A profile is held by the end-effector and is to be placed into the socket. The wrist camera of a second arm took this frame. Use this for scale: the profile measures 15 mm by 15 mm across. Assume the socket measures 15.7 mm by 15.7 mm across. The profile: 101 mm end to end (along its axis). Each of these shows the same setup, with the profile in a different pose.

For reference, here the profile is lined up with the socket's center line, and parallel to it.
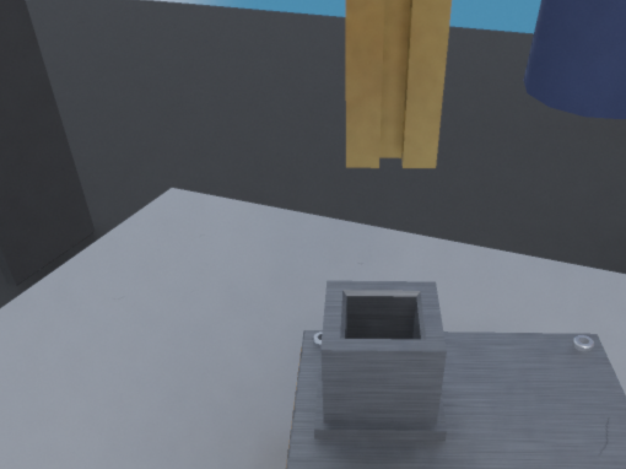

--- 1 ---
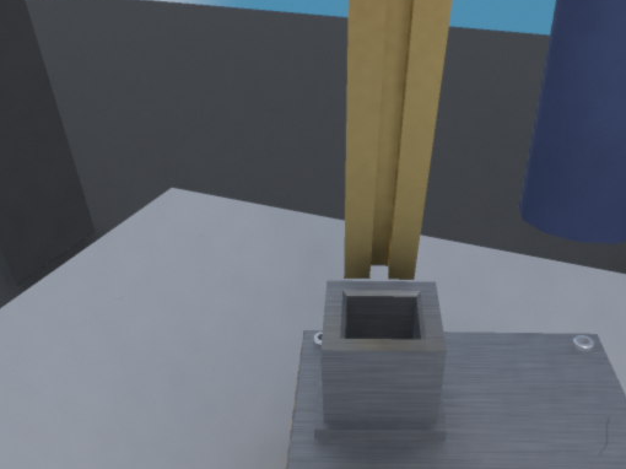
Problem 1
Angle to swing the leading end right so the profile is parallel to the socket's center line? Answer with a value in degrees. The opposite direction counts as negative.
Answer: 2
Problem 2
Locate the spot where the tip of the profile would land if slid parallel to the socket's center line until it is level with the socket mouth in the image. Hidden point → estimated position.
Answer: (377, 283)
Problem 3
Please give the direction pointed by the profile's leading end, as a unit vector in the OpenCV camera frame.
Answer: [-0.02, 0.64, 0.77]
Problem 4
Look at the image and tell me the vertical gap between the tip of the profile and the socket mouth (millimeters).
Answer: 7 mm

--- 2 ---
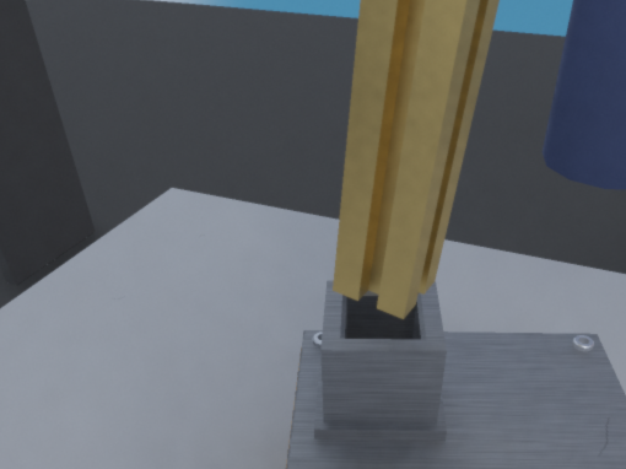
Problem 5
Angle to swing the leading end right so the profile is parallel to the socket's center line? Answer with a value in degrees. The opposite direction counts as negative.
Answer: 6
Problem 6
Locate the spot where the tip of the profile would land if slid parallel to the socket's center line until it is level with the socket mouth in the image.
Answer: (382, 331)
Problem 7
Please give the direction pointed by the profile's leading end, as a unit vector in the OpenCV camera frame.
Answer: [-0.09, 0.74, 0.67]
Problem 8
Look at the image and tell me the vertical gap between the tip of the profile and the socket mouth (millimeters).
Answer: 11 mm

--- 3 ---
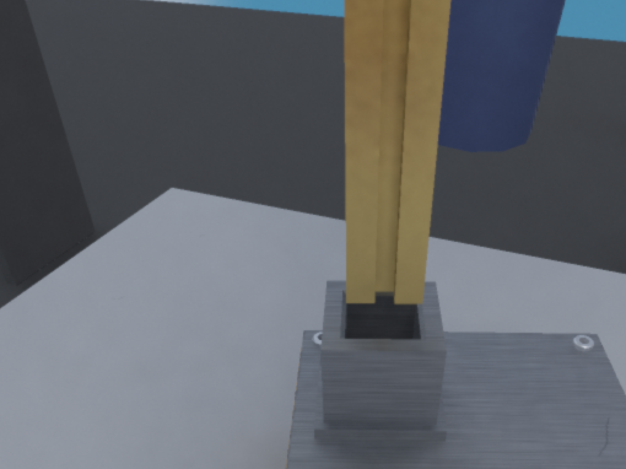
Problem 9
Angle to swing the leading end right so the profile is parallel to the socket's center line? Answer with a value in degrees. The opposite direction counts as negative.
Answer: 0
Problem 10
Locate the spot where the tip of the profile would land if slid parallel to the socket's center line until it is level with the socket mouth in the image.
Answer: (382, 314)
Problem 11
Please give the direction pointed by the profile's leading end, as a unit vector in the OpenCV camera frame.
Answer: [0.01, 0.76, 0.65]
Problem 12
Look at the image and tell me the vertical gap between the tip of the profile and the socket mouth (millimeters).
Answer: 8 mm

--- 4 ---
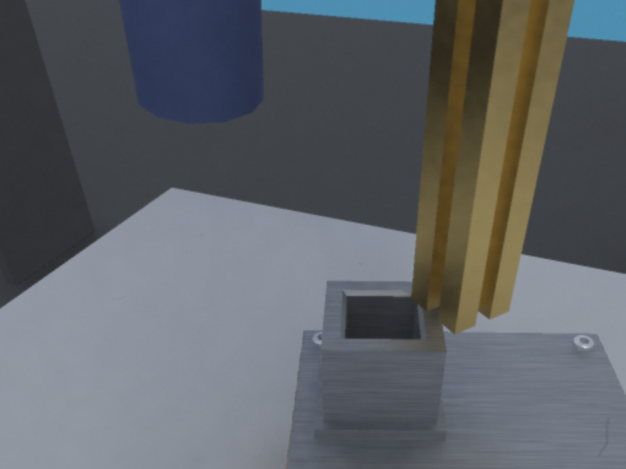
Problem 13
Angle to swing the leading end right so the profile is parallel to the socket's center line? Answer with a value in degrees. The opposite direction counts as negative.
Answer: 0
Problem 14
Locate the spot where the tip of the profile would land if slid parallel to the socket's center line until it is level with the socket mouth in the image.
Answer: (459, 305)
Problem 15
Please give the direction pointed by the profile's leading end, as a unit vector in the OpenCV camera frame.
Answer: [0.00, 0.76, 0.65]
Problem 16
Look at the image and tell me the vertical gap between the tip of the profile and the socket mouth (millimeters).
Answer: 0 mm

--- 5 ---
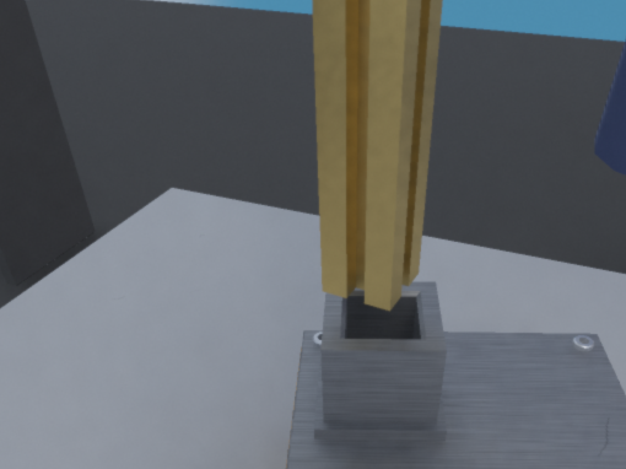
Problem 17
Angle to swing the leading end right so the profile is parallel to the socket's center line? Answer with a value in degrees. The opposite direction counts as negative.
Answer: 0
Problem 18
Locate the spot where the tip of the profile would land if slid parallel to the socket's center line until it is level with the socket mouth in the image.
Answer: (370, 313)
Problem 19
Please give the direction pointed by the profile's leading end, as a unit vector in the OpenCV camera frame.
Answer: [0.00, 0.76, 0.65]
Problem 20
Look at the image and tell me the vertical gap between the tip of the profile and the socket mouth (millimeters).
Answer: 8 mm
